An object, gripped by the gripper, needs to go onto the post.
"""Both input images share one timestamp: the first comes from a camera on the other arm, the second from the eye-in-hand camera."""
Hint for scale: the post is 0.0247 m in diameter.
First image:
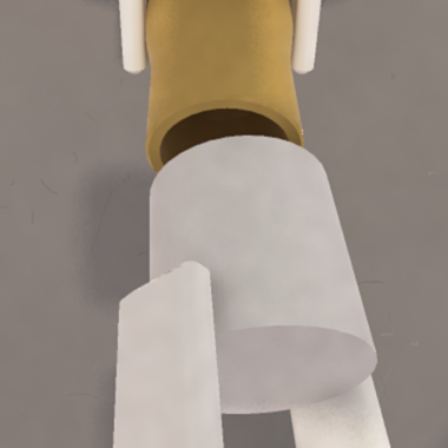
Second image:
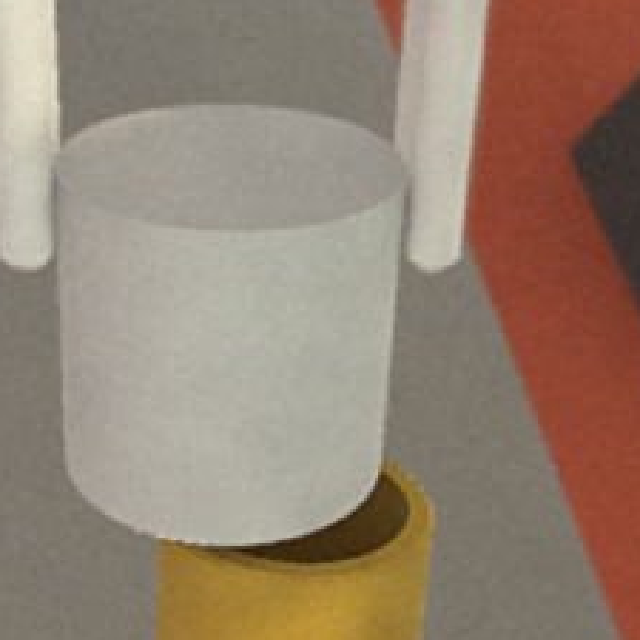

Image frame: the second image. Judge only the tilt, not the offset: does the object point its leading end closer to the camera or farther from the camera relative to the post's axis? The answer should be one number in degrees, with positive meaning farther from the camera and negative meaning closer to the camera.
3

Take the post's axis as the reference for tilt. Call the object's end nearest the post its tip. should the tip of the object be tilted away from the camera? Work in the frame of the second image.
no

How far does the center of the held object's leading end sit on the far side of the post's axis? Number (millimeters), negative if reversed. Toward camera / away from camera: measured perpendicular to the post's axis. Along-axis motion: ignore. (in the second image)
2.5

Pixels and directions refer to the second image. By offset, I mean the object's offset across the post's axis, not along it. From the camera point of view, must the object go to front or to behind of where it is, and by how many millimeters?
To front, 2.5 mm

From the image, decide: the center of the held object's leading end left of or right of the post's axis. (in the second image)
Left
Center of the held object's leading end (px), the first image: (238, 194)
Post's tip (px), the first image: (224, 152)
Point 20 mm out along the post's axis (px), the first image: (230, 271)
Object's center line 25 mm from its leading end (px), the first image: (259, 350)
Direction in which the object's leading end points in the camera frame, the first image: [-0.05, -0.70, 0.71]
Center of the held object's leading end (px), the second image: (222, 453)
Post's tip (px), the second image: (295, 500)
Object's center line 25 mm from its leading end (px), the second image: (228, 197)
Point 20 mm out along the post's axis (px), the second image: (308, 295)
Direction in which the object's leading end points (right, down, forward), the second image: [0.00, 0.88, 0.48]
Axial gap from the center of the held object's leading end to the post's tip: 3.0 mm
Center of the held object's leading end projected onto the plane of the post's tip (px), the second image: (221, 481)
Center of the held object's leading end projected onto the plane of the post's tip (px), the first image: (237, 179)

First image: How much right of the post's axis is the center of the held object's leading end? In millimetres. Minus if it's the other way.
1.8

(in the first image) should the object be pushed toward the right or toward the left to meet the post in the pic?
toward the left
